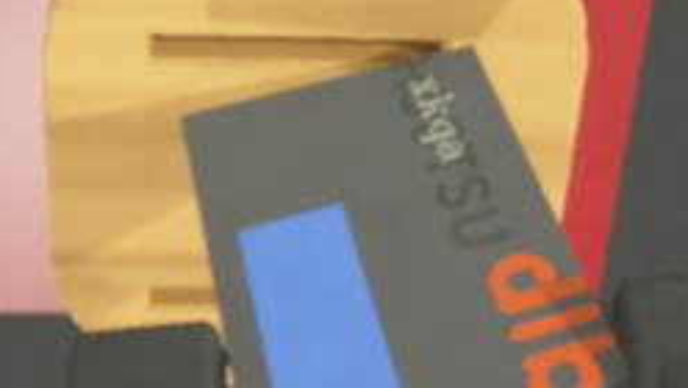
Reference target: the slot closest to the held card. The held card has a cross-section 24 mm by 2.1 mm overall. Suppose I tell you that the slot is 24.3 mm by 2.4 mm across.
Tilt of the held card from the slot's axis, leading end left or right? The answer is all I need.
left
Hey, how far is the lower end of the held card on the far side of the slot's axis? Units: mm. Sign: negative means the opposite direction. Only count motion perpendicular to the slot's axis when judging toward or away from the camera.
0.3
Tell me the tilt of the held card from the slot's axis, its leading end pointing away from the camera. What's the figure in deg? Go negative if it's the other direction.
-3
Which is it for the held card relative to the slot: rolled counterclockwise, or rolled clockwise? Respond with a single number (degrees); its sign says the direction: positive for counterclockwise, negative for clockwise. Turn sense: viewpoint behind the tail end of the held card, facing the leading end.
8
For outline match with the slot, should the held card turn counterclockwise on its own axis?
no
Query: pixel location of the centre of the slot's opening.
(298, 52)
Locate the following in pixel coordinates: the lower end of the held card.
(330, 86)
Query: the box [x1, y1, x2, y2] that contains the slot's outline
[148, 37, 445, 66]
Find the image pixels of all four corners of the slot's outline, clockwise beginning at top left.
(148, 37), (445, 43), (443, 66), (148, 61)
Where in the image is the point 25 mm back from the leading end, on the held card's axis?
(419, 348)
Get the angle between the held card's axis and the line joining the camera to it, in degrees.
45°
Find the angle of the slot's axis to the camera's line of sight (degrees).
39°
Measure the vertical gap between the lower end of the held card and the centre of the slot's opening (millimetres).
4.0 mm
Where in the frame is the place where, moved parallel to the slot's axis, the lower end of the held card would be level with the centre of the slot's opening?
(330, 55)
